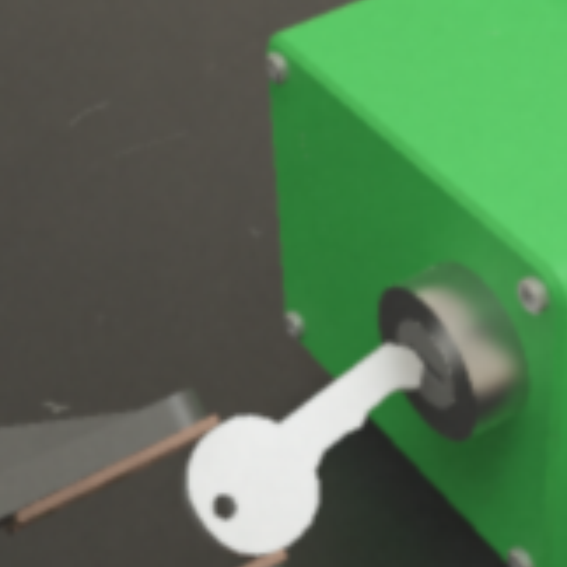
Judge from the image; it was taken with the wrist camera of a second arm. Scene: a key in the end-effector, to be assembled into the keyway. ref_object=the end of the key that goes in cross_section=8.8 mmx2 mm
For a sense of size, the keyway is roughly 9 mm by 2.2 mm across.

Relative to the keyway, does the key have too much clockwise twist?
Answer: Yes.

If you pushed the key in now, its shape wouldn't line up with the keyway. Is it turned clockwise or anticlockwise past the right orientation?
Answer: It's turned clockwise past it.

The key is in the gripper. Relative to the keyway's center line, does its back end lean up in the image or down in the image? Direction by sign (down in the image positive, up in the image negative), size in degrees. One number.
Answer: 10

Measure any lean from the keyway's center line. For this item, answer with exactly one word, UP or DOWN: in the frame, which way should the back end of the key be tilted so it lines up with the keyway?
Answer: UP

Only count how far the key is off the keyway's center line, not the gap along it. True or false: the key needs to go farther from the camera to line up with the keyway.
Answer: True

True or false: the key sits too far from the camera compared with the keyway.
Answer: False

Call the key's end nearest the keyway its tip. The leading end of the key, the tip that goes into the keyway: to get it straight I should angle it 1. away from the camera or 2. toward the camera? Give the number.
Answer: 2

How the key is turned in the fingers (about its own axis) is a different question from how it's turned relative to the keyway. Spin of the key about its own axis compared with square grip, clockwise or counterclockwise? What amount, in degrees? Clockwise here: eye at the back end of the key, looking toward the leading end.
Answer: Hard to tell from this view: probably between 4° clockwise and 25° counterclockwise. I'd look again from closer, or from another side.

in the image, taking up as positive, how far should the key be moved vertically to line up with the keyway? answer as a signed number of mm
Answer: -1 mm
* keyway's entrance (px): (425, 364)
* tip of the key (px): (415, 358)
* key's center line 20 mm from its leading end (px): (323, 430)
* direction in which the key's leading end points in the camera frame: [0.72, -0.47, 0.51]
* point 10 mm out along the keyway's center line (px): (371, 391)
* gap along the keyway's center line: 2 mm
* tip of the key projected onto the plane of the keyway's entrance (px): (427, 352)
